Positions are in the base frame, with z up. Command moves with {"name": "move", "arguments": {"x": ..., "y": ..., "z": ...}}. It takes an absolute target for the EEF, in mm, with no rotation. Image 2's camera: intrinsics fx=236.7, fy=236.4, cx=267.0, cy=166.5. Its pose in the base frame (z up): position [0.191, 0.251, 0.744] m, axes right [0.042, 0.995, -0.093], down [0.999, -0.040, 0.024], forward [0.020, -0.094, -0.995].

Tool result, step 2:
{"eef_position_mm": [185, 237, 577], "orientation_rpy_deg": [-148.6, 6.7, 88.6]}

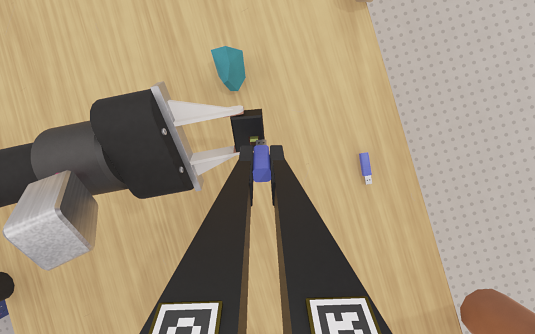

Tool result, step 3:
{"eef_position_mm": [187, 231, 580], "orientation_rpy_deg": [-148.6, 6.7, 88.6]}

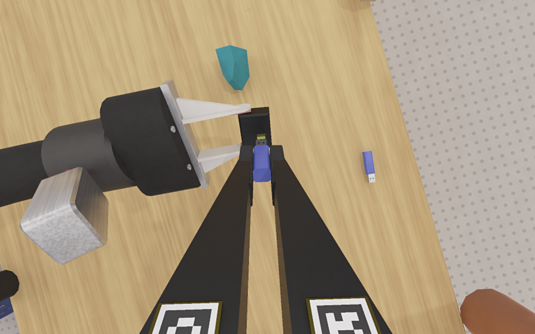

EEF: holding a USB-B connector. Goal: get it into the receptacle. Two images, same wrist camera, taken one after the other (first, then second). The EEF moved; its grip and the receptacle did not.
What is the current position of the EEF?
[187, 231, 580]
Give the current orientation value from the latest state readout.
[-148.6, 6.7, 88.6]
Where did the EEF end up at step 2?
[185, 237, 577]
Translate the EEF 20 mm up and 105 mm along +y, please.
{"name": "move", "arguments": {"x": 187, "y": 336, "z": 600}}
